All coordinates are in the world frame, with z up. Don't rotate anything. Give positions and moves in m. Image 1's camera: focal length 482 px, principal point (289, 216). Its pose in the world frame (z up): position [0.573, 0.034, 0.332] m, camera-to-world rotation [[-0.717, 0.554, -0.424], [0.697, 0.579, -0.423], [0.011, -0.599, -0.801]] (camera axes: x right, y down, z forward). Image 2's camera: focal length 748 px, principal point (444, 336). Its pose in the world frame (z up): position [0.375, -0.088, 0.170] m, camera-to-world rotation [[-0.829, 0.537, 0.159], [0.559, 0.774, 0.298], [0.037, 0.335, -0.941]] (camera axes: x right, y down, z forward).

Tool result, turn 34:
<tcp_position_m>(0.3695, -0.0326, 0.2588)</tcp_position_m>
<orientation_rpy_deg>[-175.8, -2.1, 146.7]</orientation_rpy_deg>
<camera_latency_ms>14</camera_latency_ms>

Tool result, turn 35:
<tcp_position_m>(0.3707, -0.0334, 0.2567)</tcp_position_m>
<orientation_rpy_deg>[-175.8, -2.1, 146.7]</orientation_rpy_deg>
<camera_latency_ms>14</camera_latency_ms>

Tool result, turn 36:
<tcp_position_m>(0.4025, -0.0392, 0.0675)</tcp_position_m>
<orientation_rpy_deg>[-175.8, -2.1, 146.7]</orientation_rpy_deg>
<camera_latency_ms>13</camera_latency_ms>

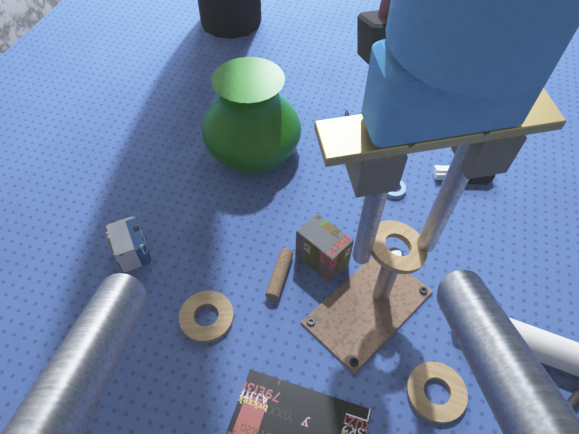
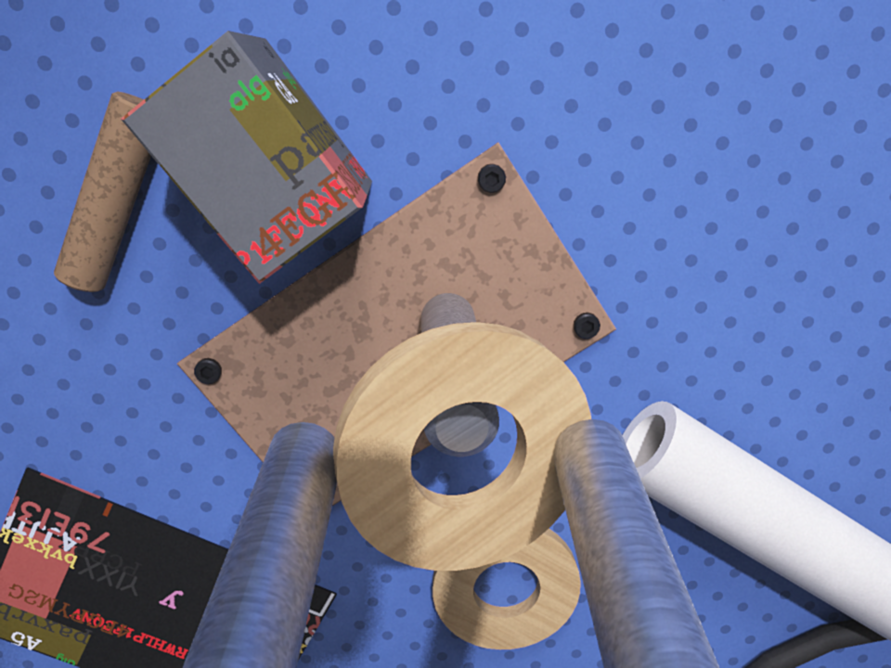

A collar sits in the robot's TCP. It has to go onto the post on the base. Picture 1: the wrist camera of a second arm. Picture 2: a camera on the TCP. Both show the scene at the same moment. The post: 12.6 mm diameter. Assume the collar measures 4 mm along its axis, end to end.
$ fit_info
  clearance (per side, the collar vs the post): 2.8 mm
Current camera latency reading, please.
13 ms

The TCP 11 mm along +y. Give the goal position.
(0.4025, -0.0282, 0.0675)
